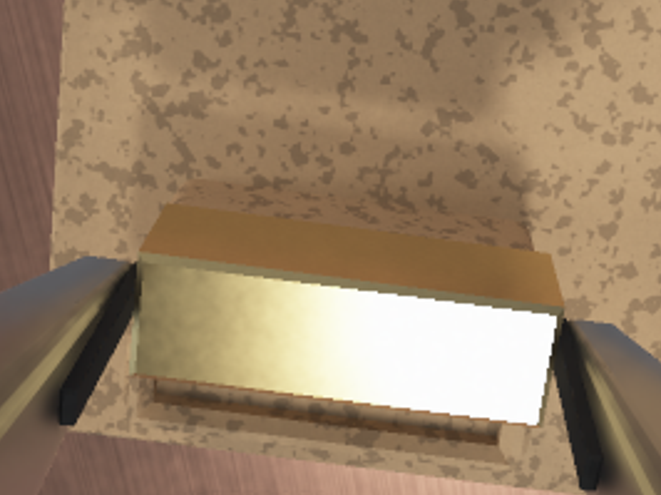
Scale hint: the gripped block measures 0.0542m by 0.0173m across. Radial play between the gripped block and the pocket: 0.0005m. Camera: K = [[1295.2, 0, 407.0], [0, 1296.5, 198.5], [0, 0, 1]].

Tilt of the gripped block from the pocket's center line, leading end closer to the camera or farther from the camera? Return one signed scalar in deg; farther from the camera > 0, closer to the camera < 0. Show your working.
Leading end at (352, 282)
20 mm back along its center line: (344, 340)
If it were straight, that would be at (344, 340)
The difference has a component of 0.0 px farther from the camera
At about 7.15 px/mm, that's 0.0 / 7.15 = 0.0 mm
Its tail end leans asin(0.0 / 20) = 0° that way
=> 0

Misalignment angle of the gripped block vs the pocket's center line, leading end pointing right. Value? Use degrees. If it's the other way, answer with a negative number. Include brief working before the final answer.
Leading end at (352, 282)
20 mm back along its center line: (344, 340)
If it were straight, that would be at (344, 340)
The difference has a component of 0.0 px left
At about 7.8 px/mm, that's 0.0 / 7.8 = 0.0 mm
Its tail end leans asin(0.0 / 20) = 0° that way
=> 0

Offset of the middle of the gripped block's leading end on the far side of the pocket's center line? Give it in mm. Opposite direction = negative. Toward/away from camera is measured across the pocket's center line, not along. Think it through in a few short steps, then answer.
Leading end at (352, 282), pocket at (332, 378)
Gap along the axis ≈ 9.3 mm
Pushed straight in, it lands at (355, 259)
Its miss has a component of 120.7 px closer to the camera
Scale that way ≈ 6.06 px/mm
Offset = 120.7 / 6.06 = 19.9 mm
=> -19.9
